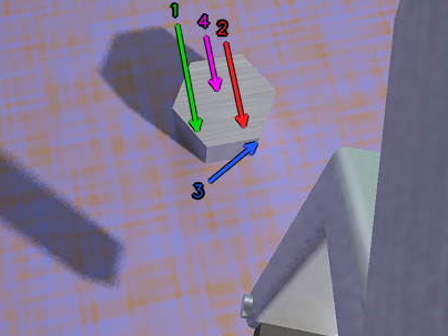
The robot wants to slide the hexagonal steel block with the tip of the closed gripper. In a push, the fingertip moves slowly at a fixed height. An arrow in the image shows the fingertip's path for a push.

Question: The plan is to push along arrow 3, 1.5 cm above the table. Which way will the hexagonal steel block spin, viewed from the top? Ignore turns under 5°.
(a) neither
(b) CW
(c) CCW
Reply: c
